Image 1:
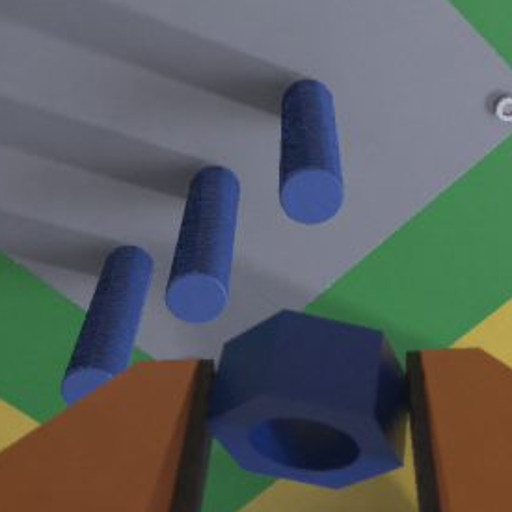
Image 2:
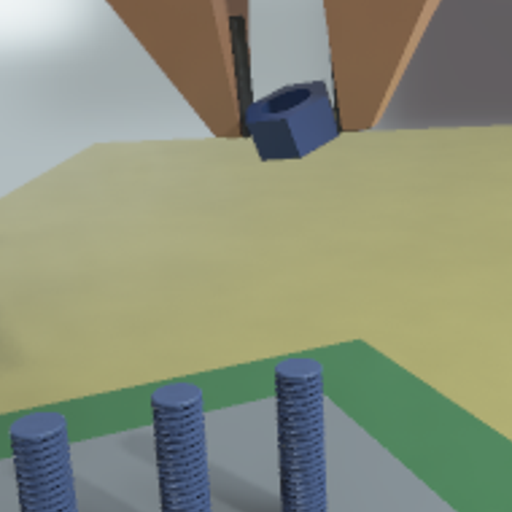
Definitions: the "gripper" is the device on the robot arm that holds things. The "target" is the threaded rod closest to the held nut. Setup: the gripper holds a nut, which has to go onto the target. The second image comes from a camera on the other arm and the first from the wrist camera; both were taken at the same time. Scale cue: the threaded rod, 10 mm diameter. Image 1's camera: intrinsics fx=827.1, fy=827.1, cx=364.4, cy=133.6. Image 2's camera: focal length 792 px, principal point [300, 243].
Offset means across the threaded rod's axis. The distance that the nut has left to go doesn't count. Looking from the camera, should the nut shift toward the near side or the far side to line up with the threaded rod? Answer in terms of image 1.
Far side
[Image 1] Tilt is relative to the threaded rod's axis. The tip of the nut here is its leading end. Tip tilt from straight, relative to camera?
19.8° toward the camera.
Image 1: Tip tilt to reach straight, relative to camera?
19.8° away from the camera.
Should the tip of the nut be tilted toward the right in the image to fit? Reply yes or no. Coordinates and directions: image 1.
no
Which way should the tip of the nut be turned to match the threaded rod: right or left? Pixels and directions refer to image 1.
Left
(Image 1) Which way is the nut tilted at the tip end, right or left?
Right
